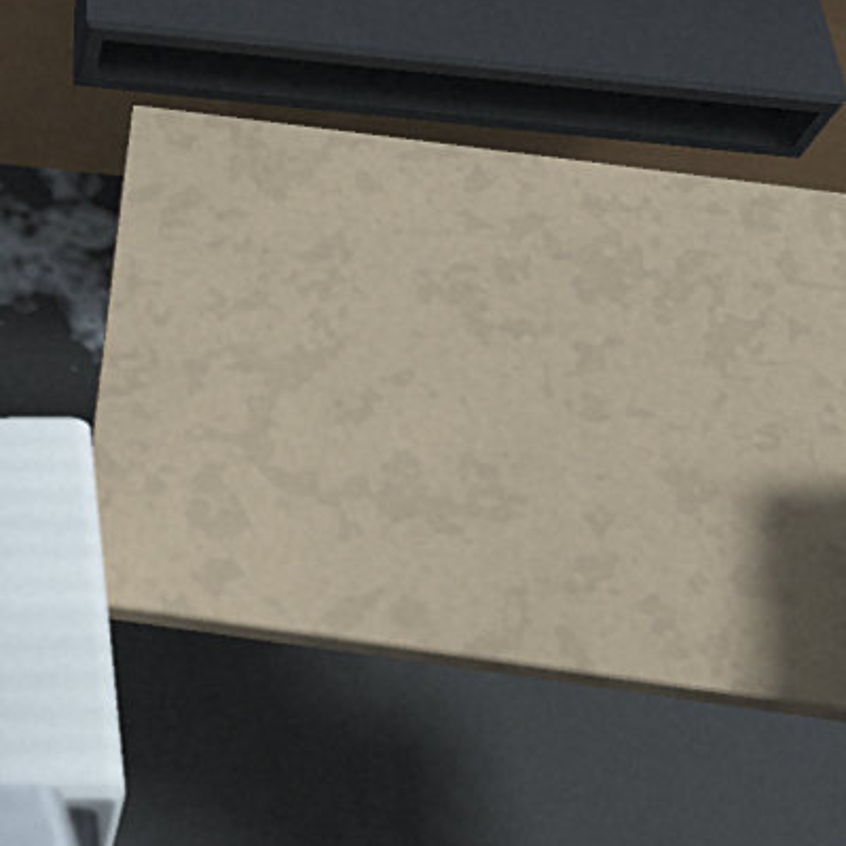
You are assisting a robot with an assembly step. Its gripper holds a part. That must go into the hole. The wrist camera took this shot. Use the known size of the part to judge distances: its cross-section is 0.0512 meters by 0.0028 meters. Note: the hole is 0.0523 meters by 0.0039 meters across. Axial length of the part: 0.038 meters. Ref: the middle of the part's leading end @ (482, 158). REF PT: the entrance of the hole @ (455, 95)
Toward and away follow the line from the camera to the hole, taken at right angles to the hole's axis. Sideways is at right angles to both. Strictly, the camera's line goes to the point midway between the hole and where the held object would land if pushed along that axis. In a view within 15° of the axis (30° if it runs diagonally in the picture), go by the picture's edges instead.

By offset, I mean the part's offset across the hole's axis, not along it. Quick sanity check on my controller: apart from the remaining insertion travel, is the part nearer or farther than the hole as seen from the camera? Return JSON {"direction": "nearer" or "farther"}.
{"direction": "farther"}
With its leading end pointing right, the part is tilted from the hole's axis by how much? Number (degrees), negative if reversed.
7
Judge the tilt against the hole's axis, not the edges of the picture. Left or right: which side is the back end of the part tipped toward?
Left
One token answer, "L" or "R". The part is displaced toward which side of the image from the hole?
R
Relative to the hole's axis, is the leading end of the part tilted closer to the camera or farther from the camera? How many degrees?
5° closer
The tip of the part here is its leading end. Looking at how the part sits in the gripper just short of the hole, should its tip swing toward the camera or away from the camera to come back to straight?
Its tip should swing 5° away from the camera.
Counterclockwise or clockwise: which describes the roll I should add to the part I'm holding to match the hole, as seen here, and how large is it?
Clockwise, 3°.
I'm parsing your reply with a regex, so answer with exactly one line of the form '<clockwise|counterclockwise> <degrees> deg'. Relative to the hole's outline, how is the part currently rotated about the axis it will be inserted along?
counterclockwise 3 deg
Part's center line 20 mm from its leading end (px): (478, 406)
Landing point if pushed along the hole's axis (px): (476, 117)
